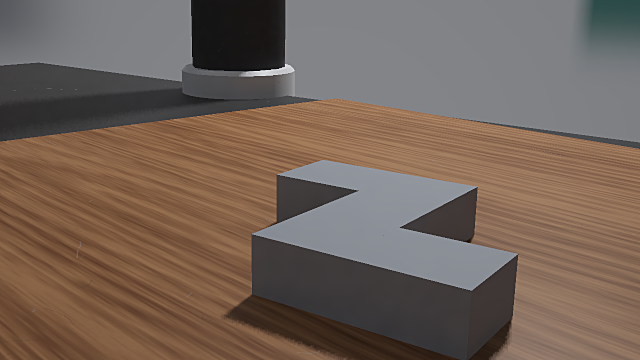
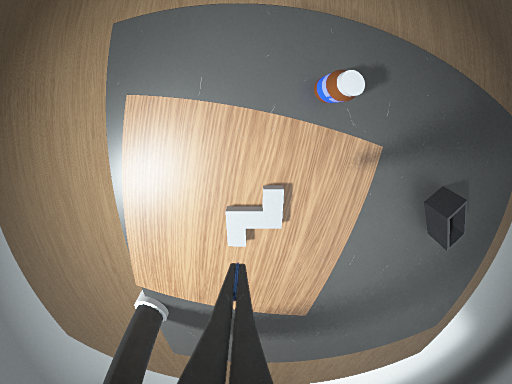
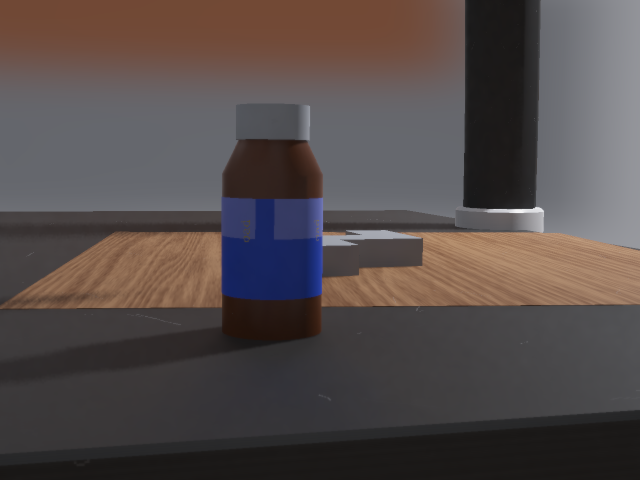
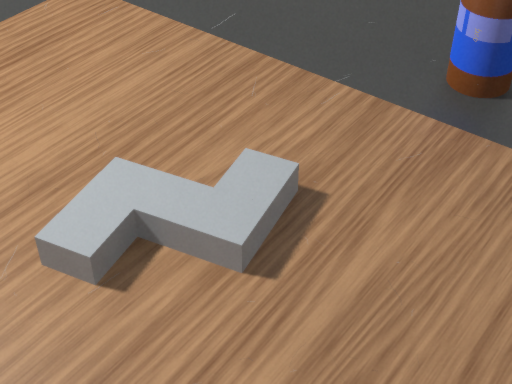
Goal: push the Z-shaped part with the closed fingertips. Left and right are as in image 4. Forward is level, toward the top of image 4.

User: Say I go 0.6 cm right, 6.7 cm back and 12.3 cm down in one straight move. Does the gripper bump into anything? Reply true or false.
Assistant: false
